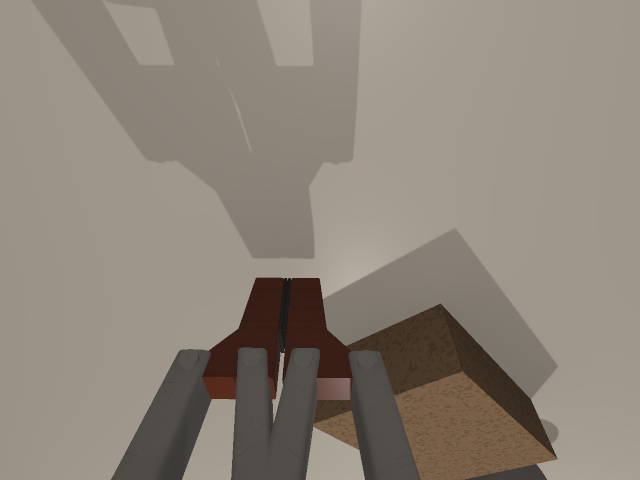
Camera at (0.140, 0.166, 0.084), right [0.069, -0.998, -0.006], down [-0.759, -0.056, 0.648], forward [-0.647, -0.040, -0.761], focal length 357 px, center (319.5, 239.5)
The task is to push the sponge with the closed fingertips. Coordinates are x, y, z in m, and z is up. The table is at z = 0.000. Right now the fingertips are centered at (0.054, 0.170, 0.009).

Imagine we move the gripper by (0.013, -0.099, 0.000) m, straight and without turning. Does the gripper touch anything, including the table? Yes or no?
No
